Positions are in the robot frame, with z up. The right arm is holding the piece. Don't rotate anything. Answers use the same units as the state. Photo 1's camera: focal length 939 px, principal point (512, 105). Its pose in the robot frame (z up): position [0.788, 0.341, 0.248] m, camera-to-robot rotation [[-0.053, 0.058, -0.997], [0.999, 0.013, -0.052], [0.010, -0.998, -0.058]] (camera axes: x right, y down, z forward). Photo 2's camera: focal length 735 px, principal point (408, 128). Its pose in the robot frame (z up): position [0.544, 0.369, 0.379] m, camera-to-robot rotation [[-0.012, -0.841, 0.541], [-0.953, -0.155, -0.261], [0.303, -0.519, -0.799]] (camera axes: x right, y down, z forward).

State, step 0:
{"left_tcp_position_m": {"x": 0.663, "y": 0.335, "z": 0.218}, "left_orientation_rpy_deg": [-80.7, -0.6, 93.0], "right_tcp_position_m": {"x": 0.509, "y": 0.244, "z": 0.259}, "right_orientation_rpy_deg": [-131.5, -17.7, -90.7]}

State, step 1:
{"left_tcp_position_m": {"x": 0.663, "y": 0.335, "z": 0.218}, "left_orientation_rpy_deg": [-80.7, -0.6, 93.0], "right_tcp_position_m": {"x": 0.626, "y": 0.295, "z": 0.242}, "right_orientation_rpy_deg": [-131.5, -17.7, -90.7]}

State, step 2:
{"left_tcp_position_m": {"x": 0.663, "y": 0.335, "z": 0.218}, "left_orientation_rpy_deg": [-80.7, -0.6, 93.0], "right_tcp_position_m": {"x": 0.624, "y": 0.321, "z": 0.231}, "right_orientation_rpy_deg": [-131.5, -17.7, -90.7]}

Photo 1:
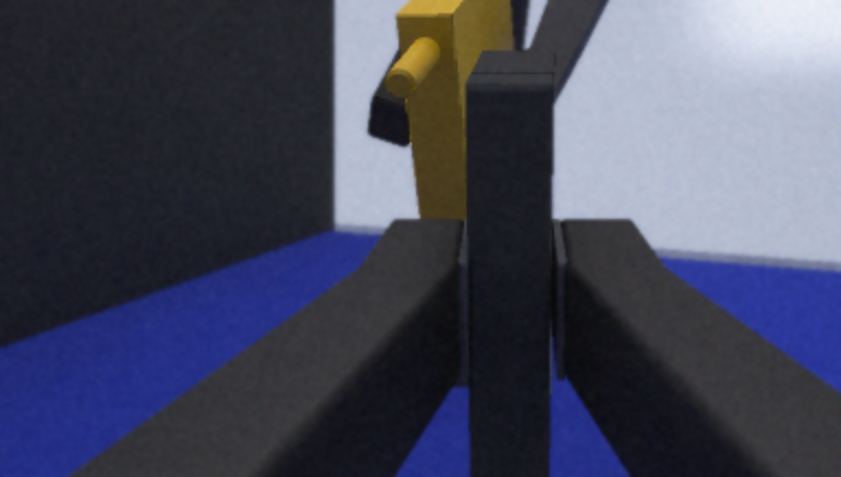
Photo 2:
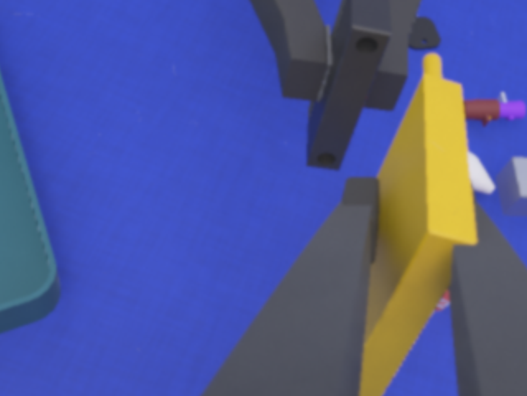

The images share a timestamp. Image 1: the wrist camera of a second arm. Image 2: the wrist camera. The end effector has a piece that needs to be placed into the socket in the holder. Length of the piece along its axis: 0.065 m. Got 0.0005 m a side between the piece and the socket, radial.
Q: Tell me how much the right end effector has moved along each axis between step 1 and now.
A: {"x": -0.002, "y": 0.026, "z": -0.011}
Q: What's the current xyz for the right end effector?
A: {"x": 0.624, "y": 0.321, "z": 0.231}
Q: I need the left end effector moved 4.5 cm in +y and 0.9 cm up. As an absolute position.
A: {"x": 0.663, "y": 0.380, "z": 0.227}
